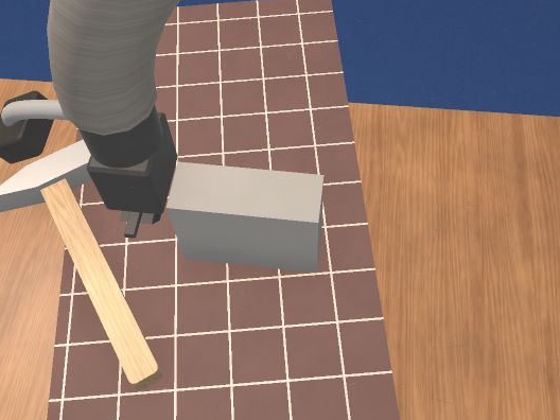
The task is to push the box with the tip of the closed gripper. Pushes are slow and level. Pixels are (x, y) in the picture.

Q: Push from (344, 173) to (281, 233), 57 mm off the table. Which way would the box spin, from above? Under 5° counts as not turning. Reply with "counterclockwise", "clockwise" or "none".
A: clockwise
